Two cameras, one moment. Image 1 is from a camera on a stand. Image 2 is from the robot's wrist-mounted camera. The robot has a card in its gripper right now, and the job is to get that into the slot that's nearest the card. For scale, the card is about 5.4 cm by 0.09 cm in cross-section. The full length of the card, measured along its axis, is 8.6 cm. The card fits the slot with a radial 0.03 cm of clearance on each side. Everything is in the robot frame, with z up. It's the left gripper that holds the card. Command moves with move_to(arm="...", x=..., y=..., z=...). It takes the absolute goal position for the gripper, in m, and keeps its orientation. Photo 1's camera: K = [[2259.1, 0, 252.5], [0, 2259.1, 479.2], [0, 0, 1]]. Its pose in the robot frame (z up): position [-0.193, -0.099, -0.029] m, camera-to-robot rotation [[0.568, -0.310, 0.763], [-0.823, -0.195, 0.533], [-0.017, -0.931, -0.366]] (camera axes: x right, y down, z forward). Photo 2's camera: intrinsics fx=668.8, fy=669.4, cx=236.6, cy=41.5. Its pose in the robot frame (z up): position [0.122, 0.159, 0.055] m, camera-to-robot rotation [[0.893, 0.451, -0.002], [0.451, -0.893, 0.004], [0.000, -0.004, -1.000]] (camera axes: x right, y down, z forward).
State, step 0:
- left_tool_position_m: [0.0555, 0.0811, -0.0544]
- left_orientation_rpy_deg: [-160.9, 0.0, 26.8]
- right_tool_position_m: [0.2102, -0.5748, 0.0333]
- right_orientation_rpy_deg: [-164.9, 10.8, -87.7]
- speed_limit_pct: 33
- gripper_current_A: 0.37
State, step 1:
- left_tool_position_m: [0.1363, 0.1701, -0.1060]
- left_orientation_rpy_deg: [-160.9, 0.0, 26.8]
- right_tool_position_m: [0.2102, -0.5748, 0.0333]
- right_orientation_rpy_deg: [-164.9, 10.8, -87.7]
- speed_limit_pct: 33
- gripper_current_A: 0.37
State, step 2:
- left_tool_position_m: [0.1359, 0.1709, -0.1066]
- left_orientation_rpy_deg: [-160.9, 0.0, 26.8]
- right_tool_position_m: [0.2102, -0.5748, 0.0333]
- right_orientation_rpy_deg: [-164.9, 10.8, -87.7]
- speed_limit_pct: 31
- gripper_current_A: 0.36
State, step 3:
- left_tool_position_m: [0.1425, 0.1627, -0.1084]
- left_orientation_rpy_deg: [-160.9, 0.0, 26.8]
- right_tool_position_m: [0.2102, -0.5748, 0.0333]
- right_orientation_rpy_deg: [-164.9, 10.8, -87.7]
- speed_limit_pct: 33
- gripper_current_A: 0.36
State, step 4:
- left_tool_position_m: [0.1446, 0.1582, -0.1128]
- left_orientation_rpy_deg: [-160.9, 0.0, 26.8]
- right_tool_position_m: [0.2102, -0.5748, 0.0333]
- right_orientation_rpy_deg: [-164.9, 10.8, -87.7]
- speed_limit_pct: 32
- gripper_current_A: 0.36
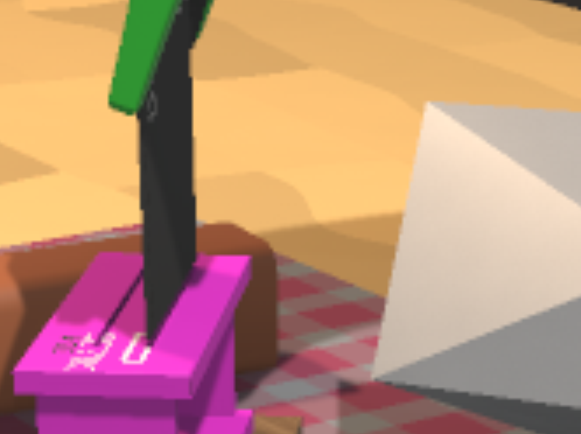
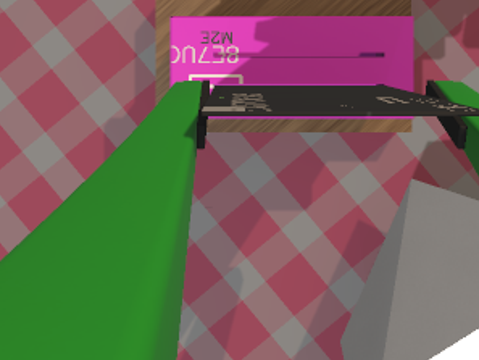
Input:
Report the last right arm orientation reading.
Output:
[-164.9, 10.8, -87.7]
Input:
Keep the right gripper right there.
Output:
move_to(arm="right", x=0.2102, y=-0.5748, z=0.0333)
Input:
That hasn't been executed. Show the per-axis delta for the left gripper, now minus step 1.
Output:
[0.0083, -0.0119, -0.0068]
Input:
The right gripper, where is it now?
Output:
[0.2102, -0.5748, 0.0333]
